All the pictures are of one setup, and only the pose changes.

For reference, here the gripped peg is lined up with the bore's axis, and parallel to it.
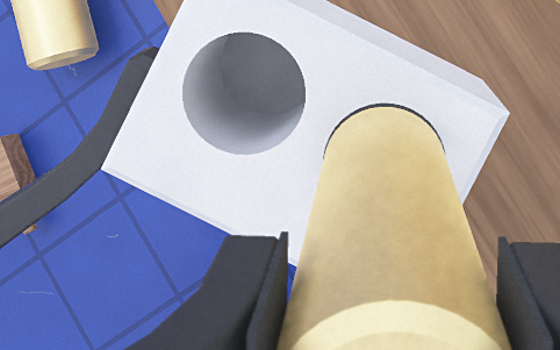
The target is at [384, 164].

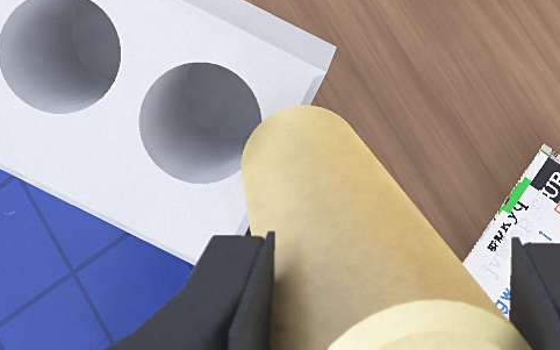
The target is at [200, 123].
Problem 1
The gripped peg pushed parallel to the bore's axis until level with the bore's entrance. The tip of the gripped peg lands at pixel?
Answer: [303, 160]

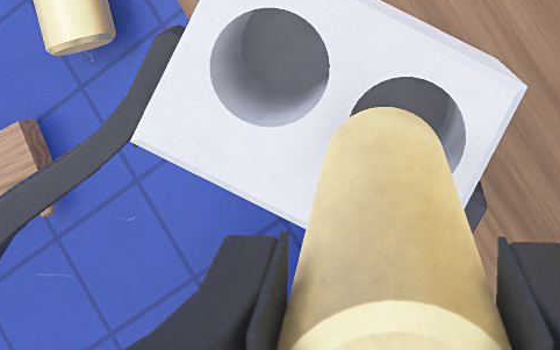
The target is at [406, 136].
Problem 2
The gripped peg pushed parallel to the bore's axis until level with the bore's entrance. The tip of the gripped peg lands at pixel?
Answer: [384, 157]

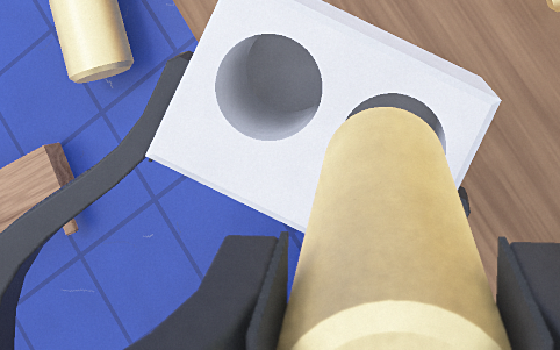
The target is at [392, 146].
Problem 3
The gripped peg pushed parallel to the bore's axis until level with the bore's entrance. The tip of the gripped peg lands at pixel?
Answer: [385, 140]

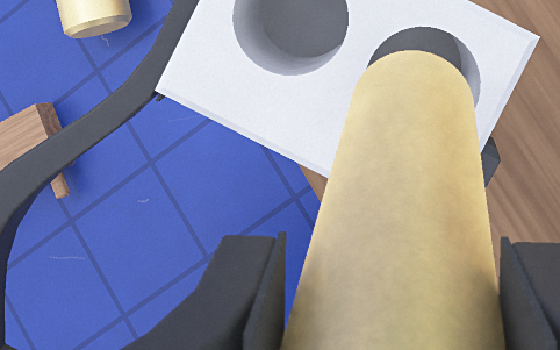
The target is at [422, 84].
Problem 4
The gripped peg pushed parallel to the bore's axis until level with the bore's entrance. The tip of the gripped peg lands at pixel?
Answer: [409, 97]

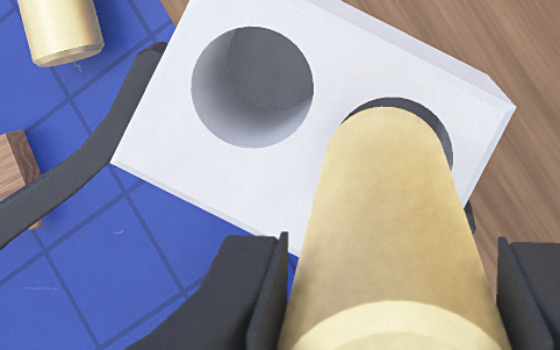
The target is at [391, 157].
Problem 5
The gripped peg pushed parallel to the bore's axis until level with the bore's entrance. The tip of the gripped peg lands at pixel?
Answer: [384, 162]

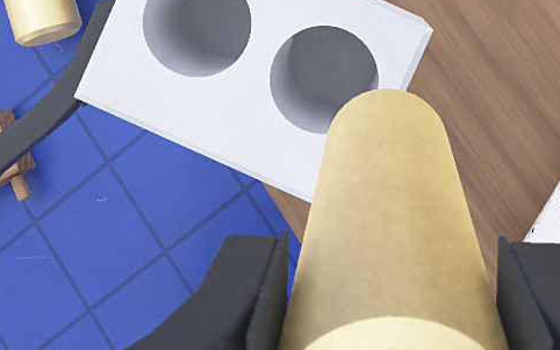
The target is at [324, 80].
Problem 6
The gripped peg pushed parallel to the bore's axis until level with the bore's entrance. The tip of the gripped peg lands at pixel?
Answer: [385, 124]
